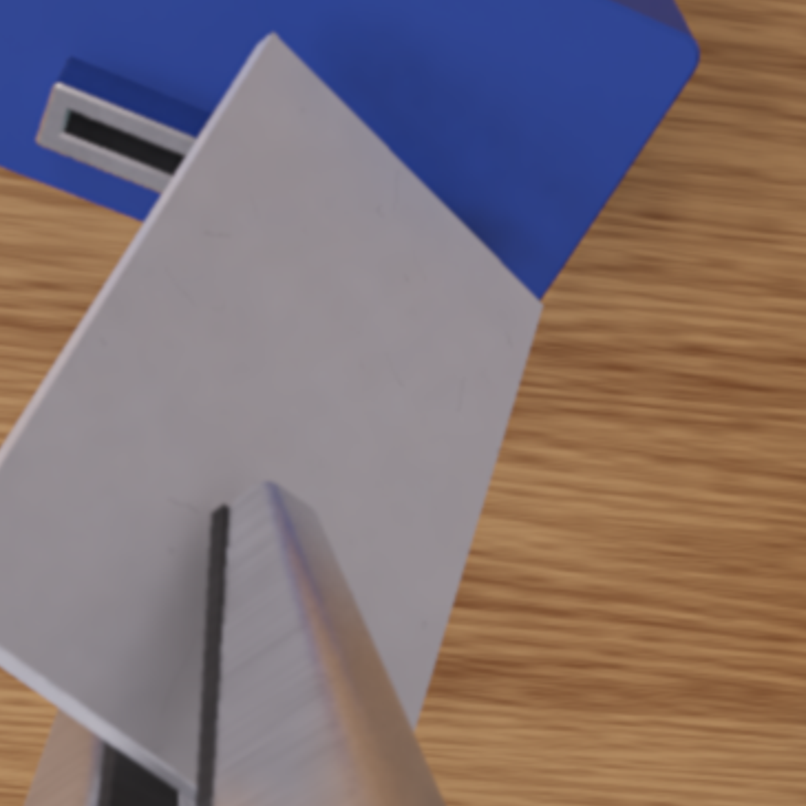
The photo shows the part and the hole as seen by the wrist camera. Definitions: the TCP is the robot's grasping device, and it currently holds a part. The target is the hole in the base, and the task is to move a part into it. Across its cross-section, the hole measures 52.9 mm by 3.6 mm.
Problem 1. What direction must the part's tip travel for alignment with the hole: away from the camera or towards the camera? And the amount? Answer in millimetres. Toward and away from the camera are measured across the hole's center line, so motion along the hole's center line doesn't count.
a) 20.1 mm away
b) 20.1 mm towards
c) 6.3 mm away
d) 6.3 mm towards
c
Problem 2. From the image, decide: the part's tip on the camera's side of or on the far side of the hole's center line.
camera's side
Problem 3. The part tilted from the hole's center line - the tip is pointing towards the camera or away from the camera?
towards
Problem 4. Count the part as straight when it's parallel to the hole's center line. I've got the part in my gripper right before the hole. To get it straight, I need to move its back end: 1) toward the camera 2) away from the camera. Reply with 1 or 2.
1
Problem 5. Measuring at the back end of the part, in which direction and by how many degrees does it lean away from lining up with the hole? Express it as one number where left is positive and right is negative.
+15°
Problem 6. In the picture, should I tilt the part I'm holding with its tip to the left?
Yes
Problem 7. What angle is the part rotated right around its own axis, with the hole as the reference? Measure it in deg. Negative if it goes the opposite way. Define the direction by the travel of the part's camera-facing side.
+21
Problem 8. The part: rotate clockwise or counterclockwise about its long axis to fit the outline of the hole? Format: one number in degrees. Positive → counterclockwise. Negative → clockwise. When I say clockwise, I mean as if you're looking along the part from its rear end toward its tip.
+21
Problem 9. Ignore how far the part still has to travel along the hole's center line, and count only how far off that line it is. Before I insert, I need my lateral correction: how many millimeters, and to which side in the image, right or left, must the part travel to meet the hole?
21.0 mm, left
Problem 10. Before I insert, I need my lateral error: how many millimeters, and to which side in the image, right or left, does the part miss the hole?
21.0 mm, right
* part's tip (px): x=407, y=180
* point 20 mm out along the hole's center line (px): x=234, y=274
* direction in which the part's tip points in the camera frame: [0.35, -0.71, 0.62]
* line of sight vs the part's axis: 42 degrees
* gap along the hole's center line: 3.6 mm
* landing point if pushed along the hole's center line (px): x=407, y=167
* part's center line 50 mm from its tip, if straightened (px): x=413, y=422
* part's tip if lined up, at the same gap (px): x=246, y=209
